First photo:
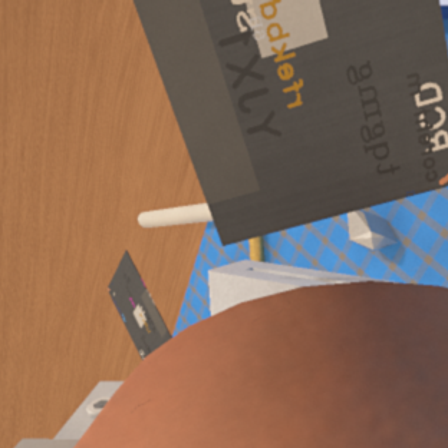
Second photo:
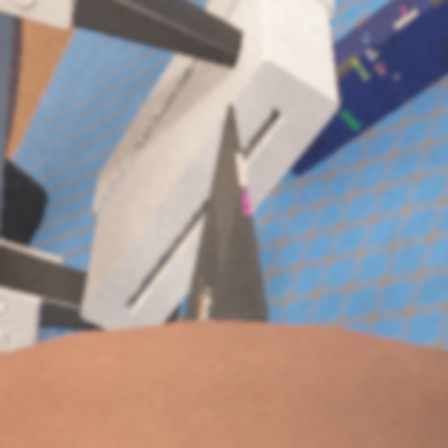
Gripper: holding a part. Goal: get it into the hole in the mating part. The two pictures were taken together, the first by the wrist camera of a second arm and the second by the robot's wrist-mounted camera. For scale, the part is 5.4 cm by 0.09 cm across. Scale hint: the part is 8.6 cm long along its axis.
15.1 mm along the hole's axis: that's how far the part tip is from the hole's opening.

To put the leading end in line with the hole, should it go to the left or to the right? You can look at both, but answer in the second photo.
Left

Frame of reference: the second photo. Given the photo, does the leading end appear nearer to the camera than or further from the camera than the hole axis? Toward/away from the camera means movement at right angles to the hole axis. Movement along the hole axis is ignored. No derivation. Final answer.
Nearer

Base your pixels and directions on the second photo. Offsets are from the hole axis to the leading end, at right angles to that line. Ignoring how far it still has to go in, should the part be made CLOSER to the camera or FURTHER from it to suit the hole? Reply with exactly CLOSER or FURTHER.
FURTHER

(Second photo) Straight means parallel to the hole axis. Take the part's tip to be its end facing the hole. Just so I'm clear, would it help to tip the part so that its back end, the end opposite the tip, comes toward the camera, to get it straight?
No

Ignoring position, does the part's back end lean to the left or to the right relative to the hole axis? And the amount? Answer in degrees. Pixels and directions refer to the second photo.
1° right

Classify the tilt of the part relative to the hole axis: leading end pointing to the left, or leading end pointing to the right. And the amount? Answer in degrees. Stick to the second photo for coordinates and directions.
1° left

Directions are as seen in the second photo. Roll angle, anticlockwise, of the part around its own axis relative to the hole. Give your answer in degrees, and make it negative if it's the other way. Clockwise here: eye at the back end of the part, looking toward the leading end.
21
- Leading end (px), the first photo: (341, 214)
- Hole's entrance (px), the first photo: (355, 284)
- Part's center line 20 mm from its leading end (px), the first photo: (315, 114)
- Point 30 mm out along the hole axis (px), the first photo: (364, 139)
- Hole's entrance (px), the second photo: (195, 222)
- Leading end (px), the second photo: (198, 255)
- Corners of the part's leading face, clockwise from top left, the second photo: (226, 111), (231, 112), (174, 379), (170, 378)
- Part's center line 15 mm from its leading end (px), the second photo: (199, 287)
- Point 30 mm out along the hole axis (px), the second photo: (189, 326)
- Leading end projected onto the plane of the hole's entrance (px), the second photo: (201, 206)
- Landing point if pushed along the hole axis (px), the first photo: (338, 283)

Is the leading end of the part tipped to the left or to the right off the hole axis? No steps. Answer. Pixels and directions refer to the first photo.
Right
